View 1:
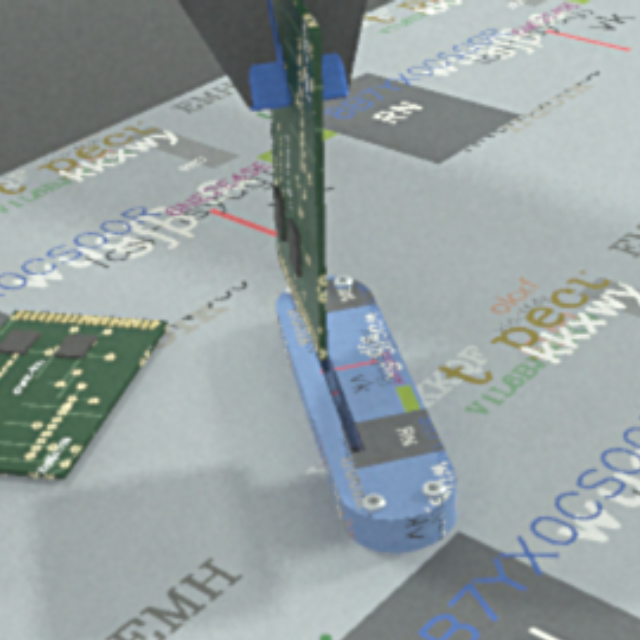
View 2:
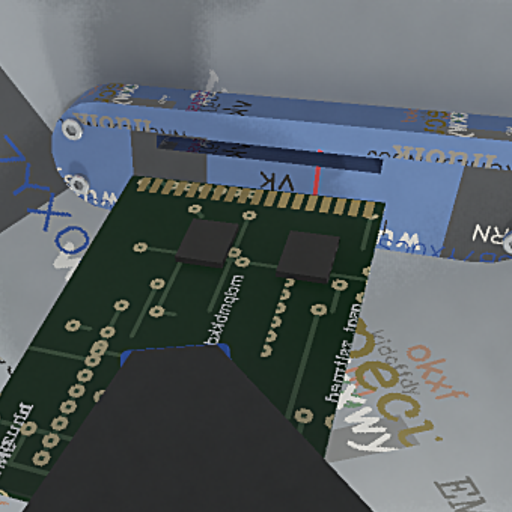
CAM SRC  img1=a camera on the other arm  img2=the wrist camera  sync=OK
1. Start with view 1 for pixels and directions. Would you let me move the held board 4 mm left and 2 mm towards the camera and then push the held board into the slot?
No. That move goes the wrong way. Swing the held board's back end 7° left, pivoting on its leading end. Move the held board 4 mm right and 2 mm towards the camera. Then push it straight in.
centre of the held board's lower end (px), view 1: (301,307)
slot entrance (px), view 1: (337,395)
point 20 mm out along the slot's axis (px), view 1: (325,311)
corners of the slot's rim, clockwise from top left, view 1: (312,346), (325,344), (365,450), (352,453)
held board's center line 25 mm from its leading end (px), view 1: (296,185)
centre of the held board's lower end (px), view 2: (251,191)
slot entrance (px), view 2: (263,153)
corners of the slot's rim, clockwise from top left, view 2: (156,134), (383,158), (380,173), (156,148)
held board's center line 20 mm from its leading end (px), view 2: (213,280)
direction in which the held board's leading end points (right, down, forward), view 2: [0.35, -0.74, 0.58]
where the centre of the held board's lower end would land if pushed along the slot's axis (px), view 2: (280,132)
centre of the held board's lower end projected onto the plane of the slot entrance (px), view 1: (315,392)
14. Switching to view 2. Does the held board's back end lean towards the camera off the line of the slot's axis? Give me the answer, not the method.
no
